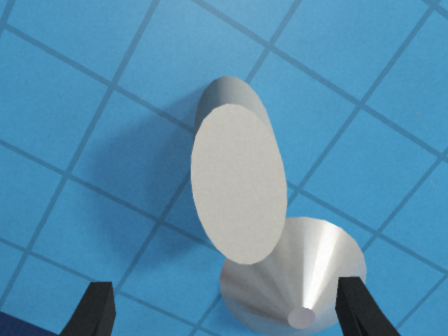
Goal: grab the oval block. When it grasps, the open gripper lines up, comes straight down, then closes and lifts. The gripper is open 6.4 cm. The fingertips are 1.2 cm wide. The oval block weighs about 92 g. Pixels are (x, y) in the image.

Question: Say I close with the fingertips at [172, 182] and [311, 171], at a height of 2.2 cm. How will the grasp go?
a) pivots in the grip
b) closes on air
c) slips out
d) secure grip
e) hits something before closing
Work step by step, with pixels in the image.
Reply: Way in: clear.
The fingers overlap it by 2.2 cm from their tips.
Width at the pads: 3.9 cm
Once gripped, the pads press on it head-on.
Weight: about 92 g
Center of mass: [237, 169], 0.4 cm horizontally from the middle of where it's gripped
The pads can hold that.
Answer: d
